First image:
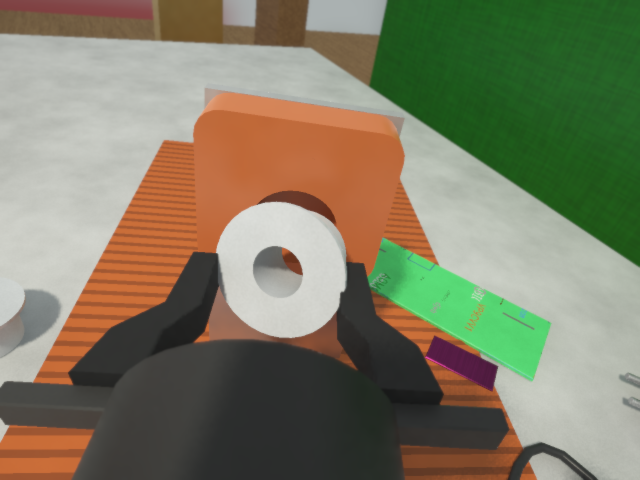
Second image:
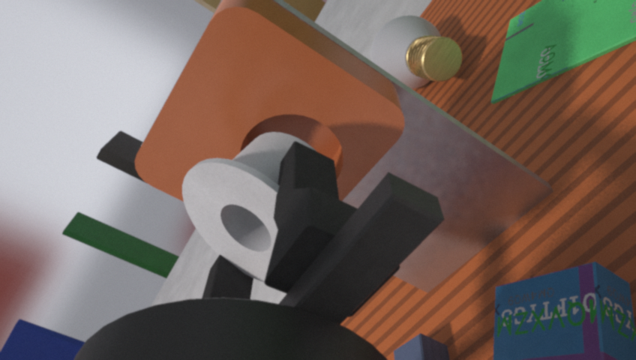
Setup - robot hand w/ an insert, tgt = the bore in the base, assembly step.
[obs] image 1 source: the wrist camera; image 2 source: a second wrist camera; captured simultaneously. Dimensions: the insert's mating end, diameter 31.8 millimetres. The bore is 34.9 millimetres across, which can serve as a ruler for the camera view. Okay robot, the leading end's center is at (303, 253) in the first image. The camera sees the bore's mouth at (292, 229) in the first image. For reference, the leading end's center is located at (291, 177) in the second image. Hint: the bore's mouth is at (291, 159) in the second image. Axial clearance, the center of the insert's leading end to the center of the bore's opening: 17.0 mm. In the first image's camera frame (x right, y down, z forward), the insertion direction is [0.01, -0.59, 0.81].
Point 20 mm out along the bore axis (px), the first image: (288, 261)
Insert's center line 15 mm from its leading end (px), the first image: (288, 264)
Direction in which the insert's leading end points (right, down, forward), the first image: [0.29, -0.20, 0.94]
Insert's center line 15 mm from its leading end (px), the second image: (264, 207)
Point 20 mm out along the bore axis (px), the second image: (288, 196)
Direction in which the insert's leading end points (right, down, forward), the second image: [0.48, -0.58, 0.66]
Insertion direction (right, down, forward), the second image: [0.01, -0.59, 0.81]
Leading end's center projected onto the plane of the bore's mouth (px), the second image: (294, 147)
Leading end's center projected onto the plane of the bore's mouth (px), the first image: (305, 226)

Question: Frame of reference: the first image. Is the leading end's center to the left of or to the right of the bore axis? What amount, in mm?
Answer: Right, 5 mm

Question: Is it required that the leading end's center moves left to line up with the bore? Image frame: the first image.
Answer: Yes

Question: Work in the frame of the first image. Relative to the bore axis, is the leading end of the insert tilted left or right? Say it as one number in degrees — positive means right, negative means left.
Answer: 18.7

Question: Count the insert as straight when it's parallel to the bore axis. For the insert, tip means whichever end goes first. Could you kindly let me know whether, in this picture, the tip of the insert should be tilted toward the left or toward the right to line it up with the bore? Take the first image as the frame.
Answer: The tip should be tilted toward the left.

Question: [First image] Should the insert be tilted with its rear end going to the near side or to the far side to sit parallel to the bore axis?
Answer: Far side

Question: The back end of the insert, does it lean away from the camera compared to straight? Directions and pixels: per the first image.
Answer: No

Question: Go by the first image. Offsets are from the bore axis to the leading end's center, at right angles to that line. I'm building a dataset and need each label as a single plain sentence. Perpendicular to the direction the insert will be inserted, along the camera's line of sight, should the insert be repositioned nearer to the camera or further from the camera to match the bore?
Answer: It should be repositioned further from the camera.

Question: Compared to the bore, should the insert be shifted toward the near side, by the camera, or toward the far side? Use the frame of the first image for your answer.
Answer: Toward the far side, 2 mm.
